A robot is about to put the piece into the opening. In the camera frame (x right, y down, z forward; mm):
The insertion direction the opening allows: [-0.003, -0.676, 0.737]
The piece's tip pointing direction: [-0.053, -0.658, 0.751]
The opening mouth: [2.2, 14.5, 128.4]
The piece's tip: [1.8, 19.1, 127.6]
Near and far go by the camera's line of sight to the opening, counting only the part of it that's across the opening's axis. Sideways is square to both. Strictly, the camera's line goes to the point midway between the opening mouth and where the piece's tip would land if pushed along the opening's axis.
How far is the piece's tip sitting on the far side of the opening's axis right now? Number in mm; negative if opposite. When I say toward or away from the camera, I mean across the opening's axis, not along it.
2.8

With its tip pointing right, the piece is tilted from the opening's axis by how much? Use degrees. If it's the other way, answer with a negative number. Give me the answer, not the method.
-3

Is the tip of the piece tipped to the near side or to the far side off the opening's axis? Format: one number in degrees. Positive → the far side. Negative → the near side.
1
